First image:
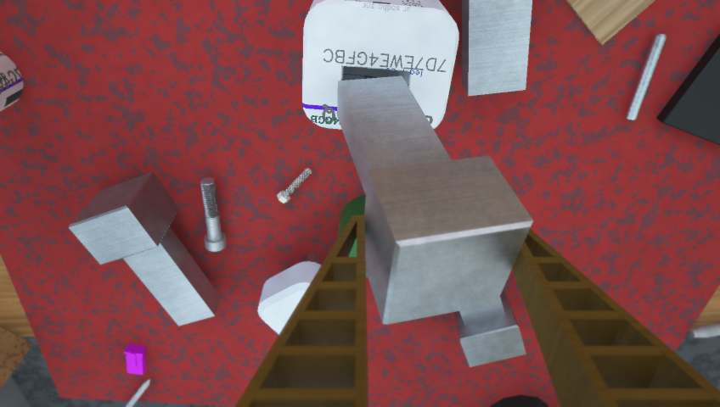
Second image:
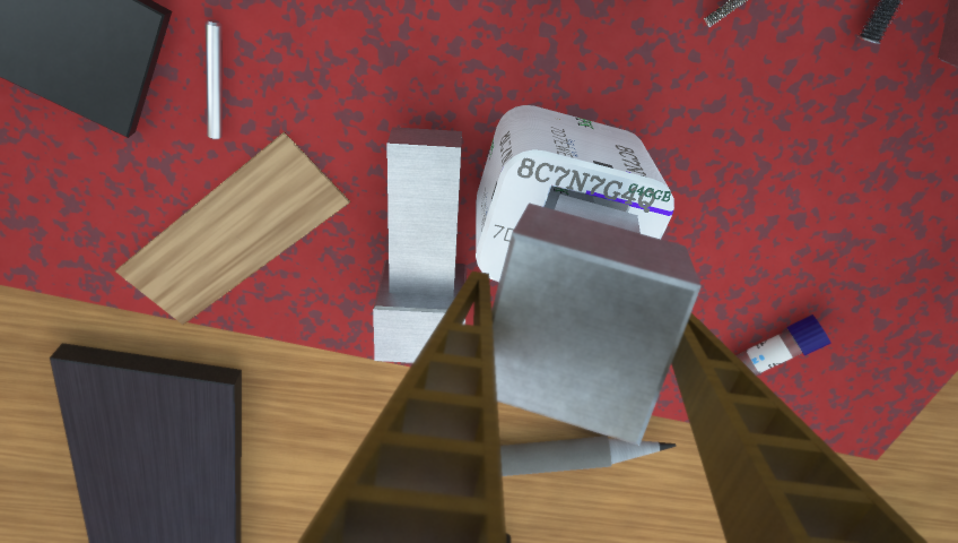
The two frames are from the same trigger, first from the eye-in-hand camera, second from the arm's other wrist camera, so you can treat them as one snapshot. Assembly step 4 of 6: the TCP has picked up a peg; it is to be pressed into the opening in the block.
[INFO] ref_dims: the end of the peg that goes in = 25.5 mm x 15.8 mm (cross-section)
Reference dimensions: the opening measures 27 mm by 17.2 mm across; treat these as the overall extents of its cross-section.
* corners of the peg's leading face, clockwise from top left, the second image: [560, 194], [637, 215], [622, 260], [547, 239]
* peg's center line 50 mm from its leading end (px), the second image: [585, 276]
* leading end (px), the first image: [369, 96]
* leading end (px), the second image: [591, 227]
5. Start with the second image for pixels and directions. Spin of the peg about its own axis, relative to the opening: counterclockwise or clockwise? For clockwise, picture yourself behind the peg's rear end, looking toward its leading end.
counterclockwise
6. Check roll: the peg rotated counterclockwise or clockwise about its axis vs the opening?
counterclockwise
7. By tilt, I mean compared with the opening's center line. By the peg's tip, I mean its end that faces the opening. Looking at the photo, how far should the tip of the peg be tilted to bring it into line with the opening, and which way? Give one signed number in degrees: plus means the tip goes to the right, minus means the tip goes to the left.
-5.9°
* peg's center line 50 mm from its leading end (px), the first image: [407, 178]
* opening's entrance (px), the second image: [581, 218]
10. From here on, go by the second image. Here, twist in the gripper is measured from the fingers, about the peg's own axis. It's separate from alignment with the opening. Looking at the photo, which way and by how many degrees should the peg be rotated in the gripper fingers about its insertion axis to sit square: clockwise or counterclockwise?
counterclockwise, 3.0°
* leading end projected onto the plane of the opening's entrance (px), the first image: [368, 90]
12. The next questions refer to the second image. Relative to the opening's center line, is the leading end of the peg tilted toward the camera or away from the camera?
away
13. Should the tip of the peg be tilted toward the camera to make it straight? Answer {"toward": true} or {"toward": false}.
{"toward": true}
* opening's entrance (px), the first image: [374, 90]
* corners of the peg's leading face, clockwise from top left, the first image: [337, 80], [402, 75], [397, 110], [337, 115]
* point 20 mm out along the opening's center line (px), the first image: [375, 108]
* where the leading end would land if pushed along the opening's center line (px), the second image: [588, 218]
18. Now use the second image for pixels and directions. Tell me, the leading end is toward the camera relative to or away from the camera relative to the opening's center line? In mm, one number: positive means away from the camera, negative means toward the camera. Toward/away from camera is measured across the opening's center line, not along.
0.9
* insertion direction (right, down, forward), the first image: [0.00, -0.54, 0.84]
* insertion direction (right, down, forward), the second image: [0.00, -0.54, 0.84]
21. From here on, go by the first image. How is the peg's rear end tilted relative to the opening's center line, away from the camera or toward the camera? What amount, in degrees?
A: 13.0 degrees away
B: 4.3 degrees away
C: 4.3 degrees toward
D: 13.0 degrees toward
A
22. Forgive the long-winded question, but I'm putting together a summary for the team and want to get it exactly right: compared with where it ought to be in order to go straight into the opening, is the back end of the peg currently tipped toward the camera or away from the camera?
Away
